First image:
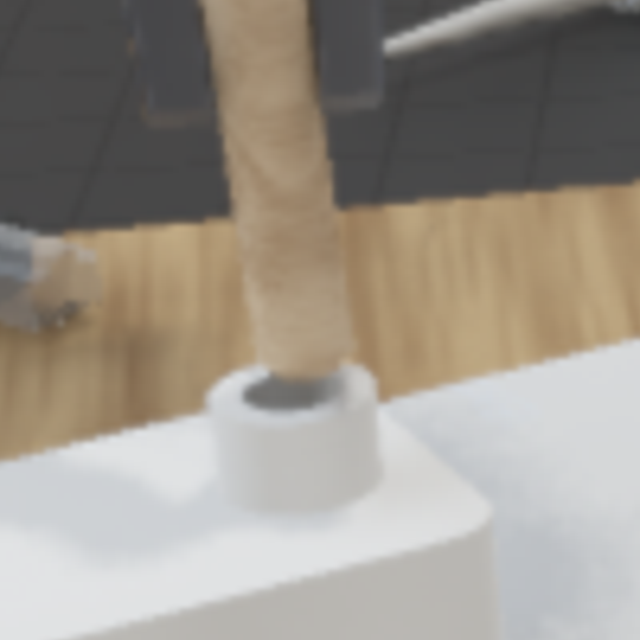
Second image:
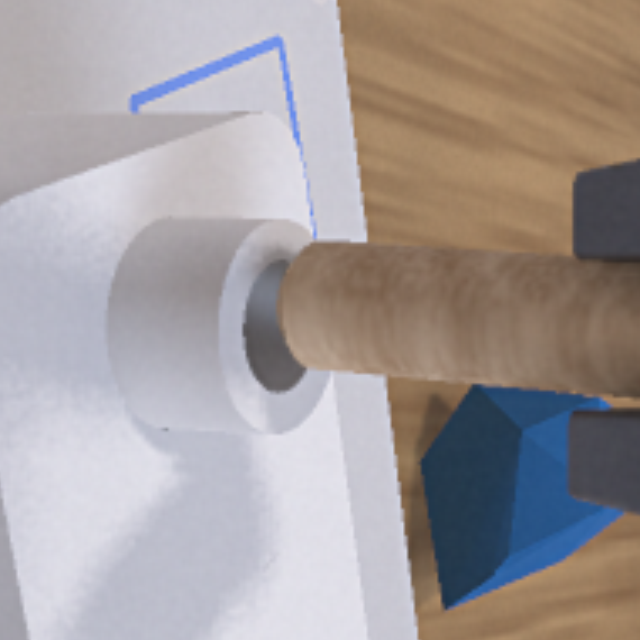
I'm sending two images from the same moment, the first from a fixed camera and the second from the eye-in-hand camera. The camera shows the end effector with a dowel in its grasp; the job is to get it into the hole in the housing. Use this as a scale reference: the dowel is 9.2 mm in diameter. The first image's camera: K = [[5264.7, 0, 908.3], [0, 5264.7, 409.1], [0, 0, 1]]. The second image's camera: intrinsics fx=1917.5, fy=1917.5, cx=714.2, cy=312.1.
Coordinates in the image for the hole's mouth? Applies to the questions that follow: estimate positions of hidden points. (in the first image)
(292, 391)
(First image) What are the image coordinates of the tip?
(307, 367)
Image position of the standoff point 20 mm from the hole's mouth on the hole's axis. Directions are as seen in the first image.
(271, 192)
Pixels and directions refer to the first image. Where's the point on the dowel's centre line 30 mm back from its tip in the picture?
(263, 65)
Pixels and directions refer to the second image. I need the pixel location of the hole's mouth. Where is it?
(281, 326)
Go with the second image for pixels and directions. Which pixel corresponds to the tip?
(302, 303)
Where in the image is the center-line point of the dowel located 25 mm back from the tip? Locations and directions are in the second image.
(623, 328)
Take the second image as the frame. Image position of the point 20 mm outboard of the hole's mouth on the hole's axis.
(533, 335)
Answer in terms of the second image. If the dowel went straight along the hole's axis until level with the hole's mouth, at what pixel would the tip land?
(278, 302)
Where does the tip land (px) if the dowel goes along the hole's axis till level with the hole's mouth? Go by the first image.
(309, 387)
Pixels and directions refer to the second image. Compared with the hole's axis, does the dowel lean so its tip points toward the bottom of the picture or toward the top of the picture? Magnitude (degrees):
Up, 2 deg
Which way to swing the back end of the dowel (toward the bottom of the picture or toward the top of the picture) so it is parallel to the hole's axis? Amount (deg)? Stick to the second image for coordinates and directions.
Up, 2 deg
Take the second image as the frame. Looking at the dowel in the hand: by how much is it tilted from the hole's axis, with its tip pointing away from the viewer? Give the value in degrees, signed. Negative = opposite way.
+1
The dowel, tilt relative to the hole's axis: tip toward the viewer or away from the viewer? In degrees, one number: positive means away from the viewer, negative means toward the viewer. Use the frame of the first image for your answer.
-1
